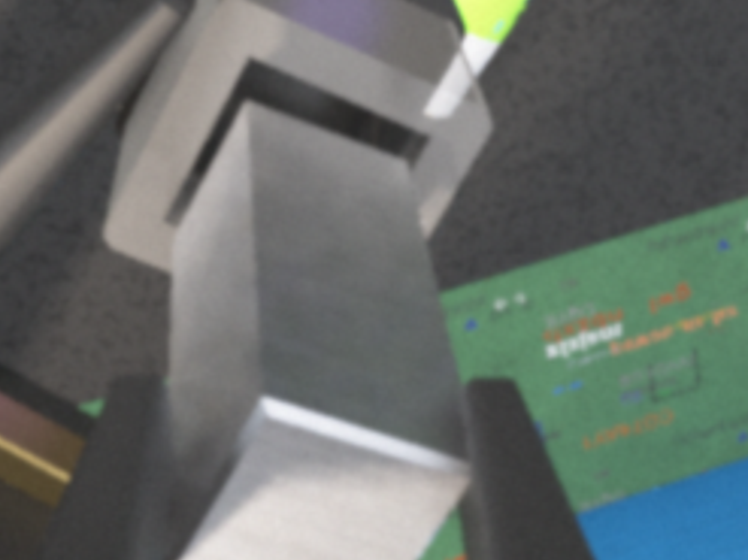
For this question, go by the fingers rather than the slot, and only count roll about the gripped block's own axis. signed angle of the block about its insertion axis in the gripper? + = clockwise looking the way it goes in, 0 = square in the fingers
+26°
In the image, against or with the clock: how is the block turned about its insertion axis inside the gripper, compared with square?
with the clock
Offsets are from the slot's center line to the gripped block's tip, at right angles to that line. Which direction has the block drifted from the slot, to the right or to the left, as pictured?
It has drifted to the left.
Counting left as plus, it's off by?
1 mm
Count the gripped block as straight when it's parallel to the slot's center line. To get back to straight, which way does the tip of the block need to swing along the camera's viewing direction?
Away from the camera
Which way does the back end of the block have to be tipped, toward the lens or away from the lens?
Toward the lens
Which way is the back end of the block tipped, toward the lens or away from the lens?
Away from the lens
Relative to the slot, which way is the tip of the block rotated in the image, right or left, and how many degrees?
Left, 2 degrees
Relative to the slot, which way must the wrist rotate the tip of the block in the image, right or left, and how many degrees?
Right, 2 degrees
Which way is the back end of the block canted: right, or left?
It's canted right.
